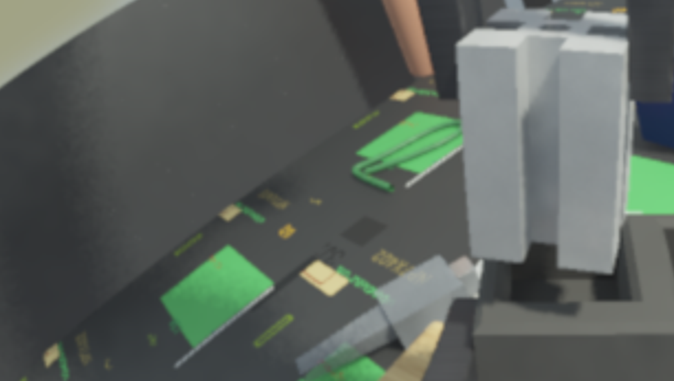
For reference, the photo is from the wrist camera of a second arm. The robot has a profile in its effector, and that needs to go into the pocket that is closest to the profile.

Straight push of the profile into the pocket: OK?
Not yet. Tilt the profile's rear end 3.0° toward the camera, pivoting on its tip. Turn it 12.1° counterclockwise, as seen from its rear end. Shift the profile 2.8 mm right and 7.9 mm away from the camera. Then guide it straight in.
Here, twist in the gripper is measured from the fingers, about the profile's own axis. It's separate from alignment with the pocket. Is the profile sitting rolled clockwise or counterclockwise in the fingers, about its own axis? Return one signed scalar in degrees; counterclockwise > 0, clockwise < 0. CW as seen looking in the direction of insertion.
0.2
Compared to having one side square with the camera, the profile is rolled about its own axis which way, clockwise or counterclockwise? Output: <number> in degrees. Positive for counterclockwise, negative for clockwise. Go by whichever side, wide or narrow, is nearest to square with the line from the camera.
-11.5
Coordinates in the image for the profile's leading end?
[554, 227]
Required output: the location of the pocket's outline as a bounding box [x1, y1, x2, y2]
[502, 221, 633, 296]
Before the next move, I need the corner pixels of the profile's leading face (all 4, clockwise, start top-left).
[508, 190], [627, 202], [611, 273], [471, 256]
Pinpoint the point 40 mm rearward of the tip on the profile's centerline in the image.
[554, 57]
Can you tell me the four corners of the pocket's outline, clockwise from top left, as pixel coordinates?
[508, 222], [621, 221], [633, 296], [502, 296]
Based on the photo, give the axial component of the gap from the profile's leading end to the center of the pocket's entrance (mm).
14.2 mm
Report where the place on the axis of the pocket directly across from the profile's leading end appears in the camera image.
[567, 208]
